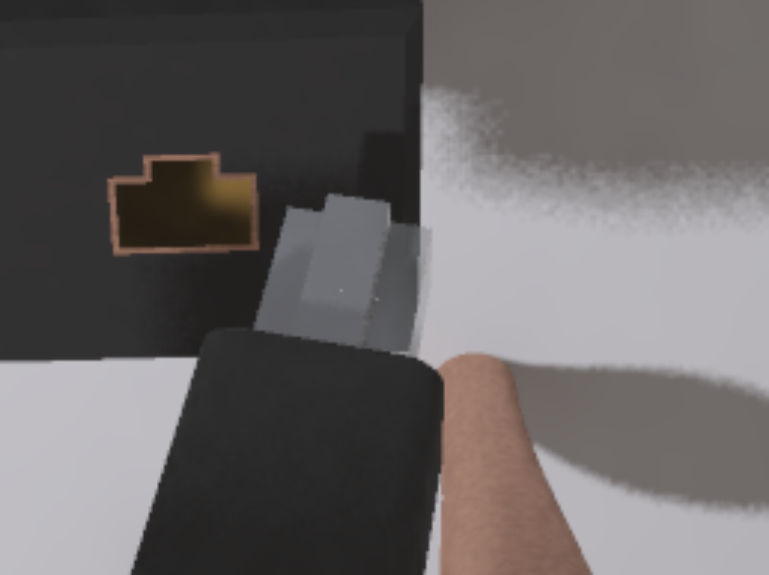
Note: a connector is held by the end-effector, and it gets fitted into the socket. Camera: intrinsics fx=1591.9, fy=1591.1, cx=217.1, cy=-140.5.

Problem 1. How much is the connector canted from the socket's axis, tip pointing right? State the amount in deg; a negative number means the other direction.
15
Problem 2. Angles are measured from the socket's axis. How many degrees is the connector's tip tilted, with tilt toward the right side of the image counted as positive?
15°
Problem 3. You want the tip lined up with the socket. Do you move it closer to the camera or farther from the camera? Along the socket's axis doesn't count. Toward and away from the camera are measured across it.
farther
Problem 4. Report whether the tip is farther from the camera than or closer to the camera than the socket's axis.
closer
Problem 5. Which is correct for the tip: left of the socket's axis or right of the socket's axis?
right
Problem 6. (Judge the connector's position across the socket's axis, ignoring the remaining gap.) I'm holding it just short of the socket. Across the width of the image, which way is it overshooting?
To the right.
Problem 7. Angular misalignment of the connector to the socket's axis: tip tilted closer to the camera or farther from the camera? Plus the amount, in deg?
12° closer
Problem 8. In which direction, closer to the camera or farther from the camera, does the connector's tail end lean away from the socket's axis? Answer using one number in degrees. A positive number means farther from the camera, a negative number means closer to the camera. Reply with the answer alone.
12
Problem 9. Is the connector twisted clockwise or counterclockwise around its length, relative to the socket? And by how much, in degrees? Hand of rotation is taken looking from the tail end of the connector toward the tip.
0°
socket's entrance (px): (184, 214)
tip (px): (360, 243)
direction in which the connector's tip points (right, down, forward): [0.25, -0.57, 0.79]
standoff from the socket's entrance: 13.3 mm
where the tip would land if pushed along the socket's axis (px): (347, 150)
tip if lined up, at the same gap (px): (181, 310)
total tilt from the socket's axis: 19°
